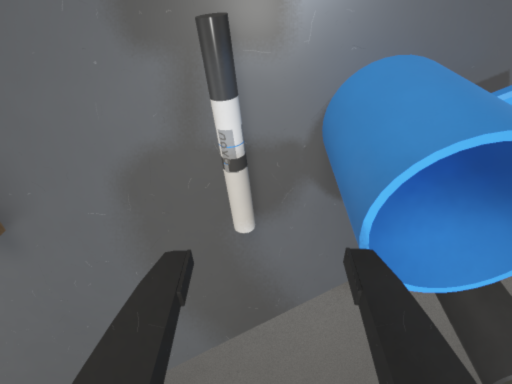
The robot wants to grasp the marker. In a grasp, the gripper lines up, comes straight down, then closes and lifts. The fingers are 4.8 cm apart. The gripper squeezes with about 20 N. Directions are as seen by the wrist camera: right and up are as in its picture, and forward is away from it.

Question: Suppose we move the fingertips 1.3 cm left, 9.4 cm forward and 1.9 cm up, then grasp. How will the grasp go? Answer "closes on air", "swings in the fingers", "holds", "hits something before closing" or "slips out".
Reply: closes on air

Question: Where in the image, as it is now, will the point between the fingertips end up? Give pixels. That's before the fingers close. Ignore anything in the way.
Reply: (241, 193)

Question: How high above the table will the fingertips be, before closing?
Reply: 2.6 cm
